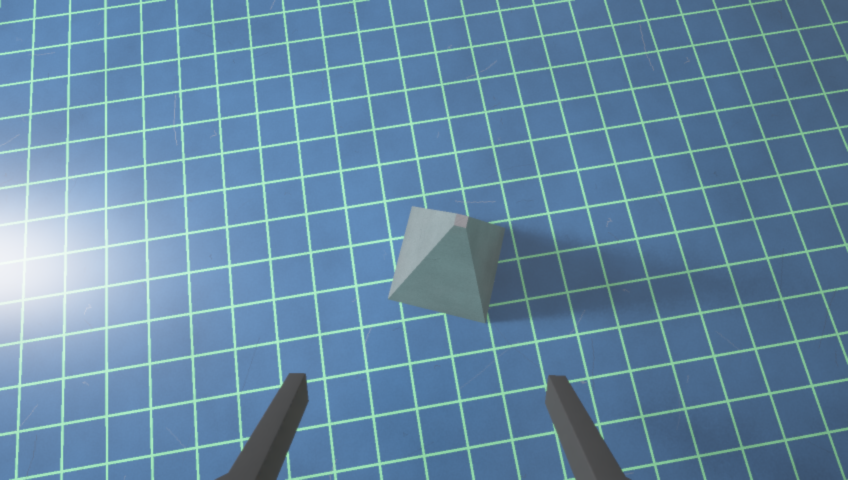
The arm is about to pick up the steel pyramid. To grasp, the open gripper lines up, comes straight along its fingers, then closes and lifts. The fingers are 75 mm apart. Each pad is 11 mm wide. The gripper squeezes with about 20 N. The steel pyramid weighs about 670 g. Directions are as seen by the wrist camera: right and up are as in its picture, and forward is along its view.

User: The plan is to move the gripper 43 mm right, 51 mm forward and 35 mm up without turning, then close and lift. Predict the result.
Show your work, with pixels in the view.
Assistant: Open fingertips: (439, 265) and (610, 266)
Their height above the table: 37 mm
Way in: a finger hits the steel pyramid at (439, 267).
Answer: A finger hits the steel pyramid on the way in.

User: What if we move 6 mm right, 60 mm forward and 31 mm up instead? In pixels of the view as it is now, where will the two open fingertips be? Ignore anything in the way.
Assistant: (356, 274) and (519, 275)

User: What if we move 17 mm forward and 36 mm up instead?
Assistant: (320, 269) and (532, 270)
